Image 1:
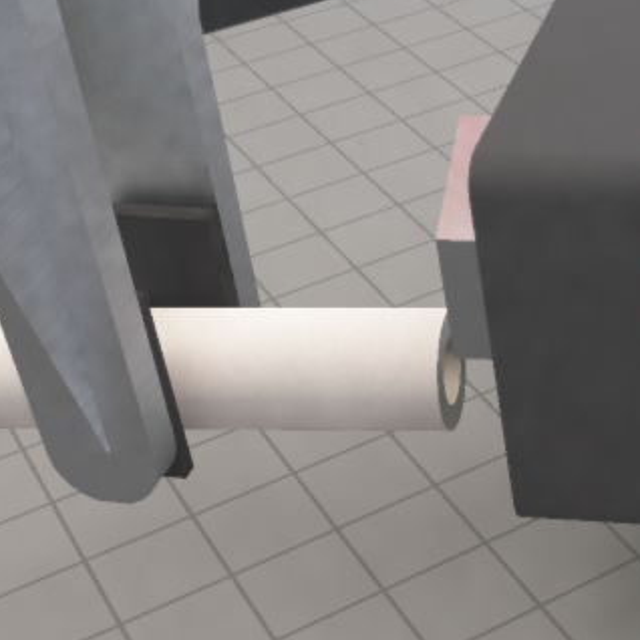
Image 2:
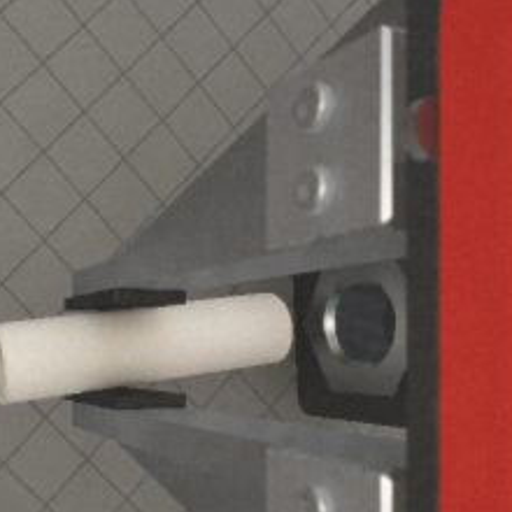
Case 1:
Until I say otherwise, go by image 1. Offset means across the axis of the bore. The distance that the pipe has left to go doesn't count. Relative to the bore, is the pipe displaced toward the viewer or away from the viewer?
Away from the viewer
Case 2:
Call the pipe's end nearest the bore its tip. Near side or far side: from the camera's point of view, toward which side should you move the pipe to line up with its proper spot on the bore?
Near side
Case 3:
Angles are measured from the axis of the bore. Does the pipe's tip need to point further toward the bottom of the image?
Yes
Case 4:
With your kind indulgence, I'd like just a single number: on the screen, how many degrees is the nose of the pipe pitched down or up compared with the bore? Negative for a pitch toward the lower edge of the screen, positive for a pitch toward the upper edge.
+2°
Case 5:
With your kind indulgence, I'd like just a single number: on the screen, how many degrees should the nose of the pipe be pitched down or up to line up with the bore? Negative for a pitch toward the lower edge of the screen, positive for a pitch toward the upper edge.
-2°
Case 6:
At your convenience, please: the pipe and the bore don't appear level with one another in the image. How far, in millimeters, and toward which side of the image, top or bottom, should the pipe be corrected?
Toward the top, 15.9 mm
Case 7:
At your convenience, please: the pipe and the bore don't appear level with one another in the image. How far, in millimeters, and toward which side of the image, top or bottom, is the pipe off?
Toward the bottom, 15.9 mm
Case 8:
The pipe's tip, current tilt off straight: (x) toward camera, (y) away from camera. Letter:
y
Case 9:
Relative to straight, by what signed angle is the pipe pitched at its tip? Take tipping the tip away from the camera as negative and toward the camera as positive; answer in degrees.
-4°
